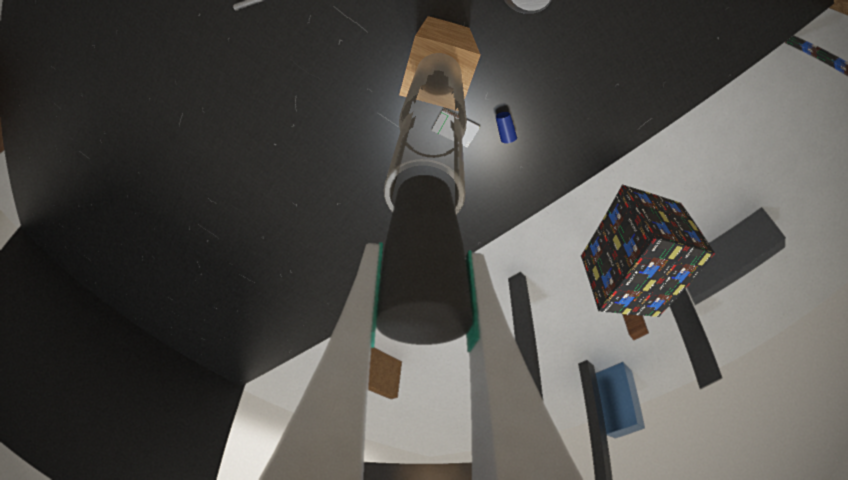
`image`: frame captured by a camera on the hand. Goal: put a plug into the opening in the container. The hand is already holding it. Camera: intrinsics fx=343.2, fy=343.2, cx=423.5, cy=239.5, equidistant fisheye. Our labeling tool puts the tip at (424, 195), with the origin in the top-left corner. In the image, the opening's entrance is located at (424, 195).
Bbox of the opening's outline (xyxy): [389, 165, 459, 222]
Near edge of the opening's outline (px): (427, 165)
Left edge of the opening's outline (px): (389, 191)
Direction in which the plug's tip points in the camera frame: [0.00, -0.76, 0.65]
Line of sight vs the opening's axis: 36°
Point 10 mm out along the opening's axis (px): (421, 218)
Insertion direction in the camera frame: [0.07, -0.68, 0.73]
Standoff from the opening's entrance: 1 mm
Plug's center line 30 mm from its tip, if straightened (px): (414, 278)
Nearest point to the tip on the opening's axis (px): (423, 198)
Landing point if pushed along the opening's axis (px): (424, 193)
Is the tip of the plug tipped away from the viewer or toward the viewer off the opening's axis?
Toward
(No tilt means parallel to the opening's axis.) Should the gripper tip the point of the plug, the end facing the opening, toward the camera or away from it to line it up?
Away from it
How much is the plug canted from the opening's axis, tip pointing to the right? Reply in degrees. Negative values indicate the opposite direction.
-5
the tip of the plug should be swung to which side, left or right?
right
